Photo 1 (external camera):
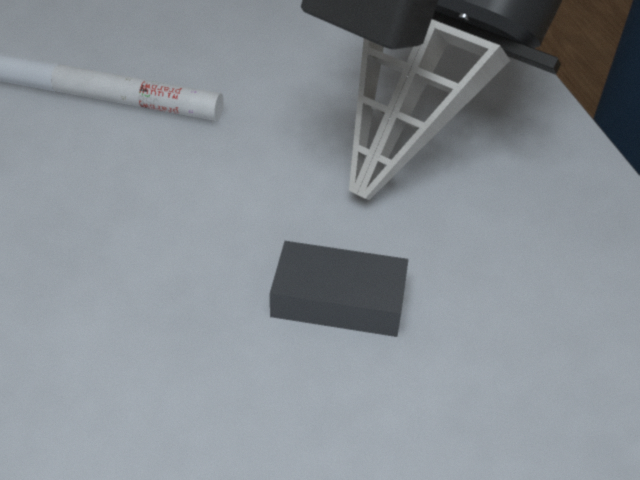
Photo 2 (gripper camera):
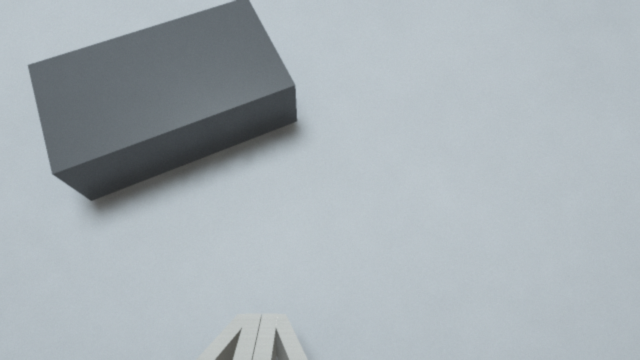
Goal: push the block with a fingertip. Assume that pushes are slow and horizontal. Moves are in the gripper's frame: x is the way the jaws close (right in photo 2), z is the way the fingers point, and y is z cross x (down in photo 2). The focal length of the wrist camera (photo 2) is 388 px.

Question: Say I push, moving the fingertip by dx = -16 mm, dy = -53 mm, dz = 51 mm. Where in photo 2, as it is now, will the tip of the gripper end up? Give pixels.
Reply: (223, 54)

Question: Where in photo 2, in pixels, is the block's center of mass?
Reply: (172, 95)

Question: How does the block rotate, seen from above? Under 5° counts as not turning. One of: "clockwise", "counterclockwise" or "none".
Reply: counterclockwise
